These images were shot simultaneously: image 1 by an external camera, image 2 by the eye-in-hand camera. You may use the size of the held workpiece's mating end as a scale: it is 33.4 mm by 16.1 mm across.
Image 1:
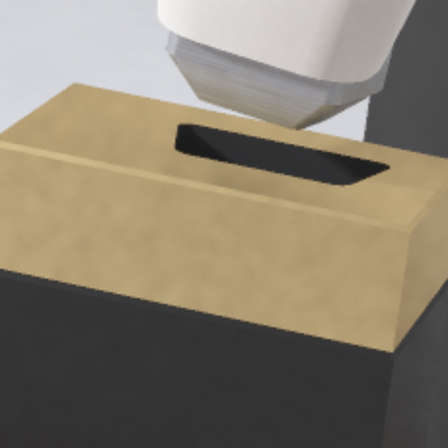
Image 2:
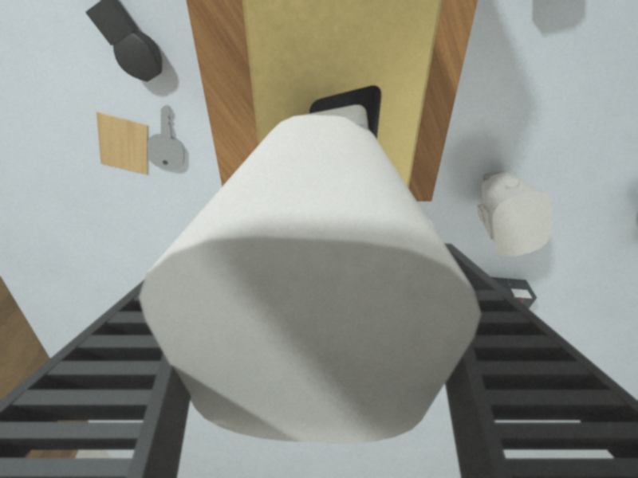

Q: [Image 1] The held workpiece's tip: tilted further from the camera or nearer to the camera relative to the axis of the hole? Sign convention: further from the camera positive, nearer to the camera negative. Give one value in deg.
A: +4
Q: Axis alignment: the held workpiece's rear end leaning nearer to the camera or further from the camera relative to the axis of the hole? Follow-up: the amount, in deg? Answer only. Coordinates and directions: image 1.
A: 4 degrees nearer
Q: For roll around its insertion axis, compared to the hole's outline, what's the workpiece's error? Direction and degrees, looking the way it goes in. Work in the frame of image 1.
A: Clockwise 2°
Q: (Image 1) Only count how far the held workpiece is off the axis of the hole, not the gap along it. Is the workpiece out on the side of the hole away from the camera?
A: No
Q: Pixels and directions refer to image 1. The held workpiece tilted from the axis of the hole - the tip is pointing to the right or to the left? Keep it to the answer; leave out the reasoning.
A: left
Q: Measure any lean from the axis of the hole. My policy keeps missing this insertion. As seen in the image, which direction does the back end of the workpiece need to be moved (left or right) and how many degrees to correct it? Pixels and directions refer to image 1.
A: Left, 5 degrees
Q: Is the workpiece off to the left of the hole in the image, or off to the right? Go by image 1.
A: It's off to the left.
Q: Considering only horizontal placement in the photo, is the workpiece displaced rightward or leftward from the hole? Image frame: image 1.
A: It's displaced leftward.
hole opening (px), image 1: (273, 156)
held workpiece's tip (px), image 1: (256, 106)
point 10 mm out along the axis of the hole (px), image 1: (281, 92)
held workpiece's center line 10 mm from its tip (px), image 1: (270, 43)
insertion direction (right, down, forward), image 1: [-0.15, 0.92, 0.37]
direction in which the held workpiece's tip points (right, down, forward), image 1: [-0.24, 0.88, 0.42]
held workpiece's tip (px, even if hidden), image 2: (322, 162)
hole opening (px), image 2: (342, 154)
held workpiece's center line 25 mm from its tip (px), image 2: (317, 238)
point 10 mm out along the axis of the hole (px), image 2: (345, 174)
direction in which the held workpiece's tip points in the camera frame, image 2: [0.04, -0.70, 0.71]
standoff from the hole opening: 8.5 mm
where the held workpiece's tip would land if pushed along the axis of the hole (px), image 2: (322, 146)
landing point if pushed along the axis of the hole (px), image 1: (249, 161)
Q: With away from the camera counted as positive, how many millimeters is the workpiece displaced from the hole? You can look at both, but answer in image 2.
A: -2.8 mm
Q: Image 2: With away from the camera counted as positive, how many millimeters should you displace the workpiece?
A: 2.8 mm
